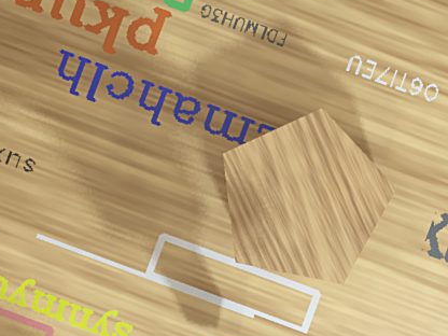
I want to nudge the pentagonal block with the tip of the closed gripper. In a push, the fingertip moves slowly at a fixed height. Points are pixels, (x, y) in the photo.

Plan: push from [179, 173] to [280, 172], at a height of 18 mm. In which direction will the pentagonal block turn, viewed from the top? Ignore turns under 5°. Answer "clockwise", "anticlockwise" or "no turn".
clockwise

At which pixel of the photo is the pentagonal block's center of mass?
[303, 196]

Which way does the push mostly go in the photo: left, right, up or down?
right
